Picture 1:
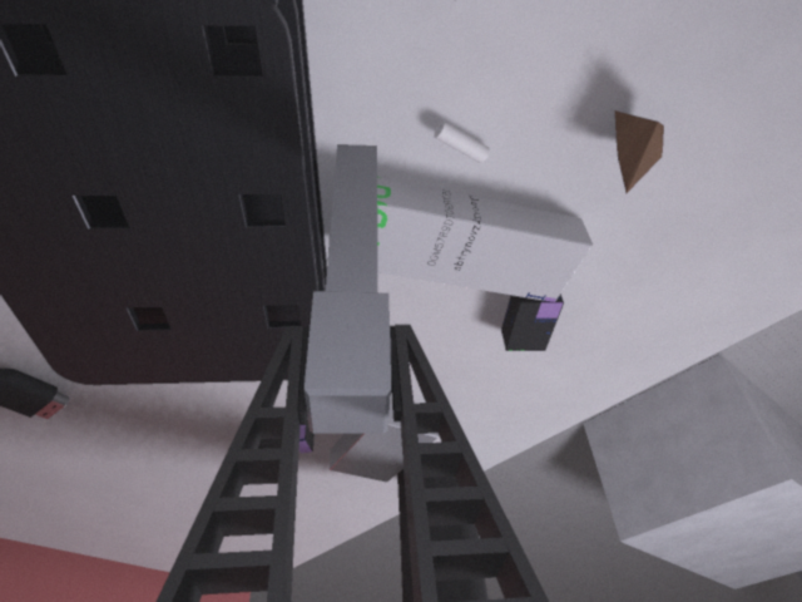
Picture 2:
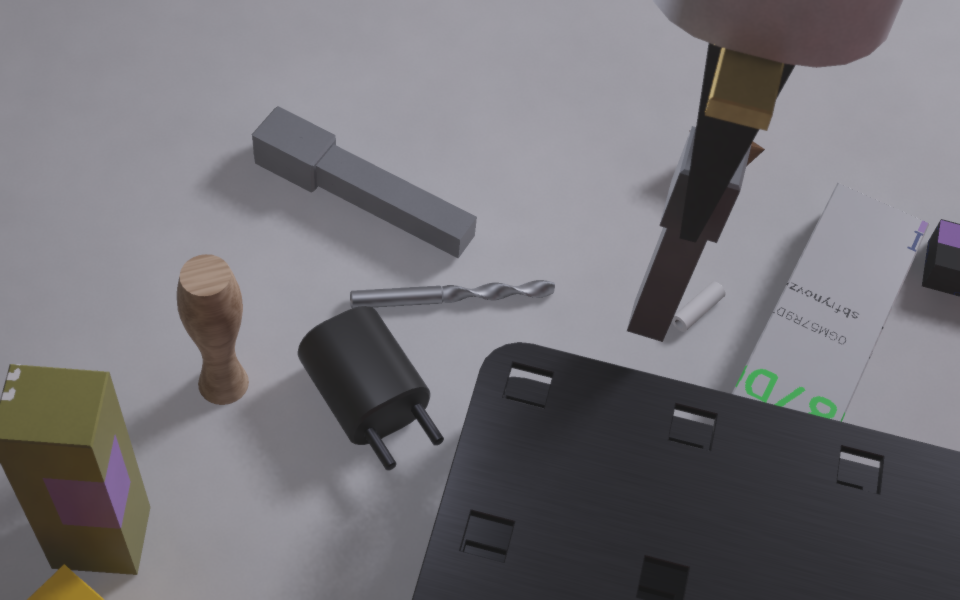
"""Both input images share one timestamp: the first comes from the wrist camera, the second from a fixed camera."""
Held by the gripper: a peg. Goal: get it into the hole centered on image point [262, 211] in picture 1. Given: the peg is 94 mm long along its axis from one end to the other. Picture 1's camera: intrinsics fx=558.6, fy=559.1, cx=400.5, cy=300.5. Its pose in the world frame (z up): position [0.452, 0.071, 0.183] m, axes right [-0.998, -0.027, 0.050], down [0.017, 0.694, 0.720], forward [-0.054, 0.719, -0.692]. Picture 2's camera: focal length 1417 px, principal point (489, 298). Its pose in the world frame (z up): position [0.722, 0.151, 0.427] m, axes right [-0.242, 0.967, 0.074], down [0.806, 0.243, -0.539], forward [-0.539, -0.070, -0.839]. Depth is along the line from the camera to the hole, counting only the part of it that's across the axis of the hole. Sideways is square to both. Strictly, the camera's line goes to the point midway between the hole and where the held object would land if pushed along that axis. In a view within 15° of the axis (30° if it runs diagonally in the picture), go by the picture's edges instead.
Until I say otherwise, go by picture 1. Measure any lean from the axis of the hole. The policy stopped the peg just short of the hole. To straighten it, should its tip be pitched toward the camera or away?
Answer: Its tip should be pitched away from the camera.
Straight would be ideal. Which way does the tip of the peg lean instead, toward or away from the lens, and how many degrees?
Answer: Toward the lens, 3°
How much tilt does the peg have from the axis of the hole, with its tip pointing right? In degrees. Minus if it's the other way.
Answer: 1
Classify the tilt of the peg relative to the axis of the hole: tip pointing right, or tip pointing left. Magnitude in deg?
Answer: right, 1°
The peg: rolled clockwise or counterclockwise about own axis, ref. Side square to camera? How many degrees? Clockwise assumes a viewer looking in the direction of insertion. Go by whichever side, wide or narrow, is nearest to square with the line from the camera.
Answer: counterclockwise, 2°
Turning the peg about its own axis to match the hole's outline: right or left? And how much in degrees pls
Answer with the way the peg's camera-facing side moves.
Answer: left, 2°
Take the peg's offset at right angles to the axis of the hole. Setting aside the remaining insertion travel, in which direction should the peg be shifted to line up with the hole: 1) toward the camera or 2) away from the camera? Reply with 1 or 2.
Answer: 2
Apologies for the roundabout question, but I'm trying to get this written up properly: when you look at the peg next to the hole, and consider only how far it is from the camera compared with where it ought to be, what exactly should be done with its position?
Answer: Move it farther from the camera
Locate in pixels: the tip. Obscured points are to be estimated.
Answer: (357, 161)
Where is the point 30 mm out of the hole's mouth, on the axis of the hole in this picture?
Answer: (251, 268)
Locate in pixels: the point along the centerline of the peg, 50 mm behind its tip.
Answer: (353, 270)
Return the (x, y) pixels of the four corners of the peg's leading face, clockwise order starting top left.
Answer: (337, 144), (377, 145), (376, 178), (338, 177)
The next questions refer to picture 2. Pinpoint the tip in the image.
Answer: (648, 321)
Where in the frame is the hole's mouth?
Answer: (693, 426)
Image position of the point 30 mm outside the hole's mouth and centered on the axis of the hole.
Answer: (711, 382)
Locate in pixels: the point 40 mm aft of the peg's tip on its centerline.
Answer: (674, 257)
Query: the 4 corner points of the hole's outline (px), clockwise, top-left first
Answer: (675, 403), (716, 414), (710, 450), (668, 439)
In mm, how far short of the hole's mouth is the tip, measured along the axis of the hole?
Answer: 2.8 mm
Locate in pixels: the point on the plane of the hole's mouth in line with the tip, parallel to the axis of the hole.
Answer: (647, 325)
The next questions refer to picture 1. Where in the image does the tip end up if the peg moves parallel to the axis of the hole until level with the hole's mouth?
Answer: (357, 157)
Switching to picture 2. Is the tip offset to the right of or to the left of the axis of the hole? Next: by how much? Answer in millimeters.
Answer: left, 25.8 mm
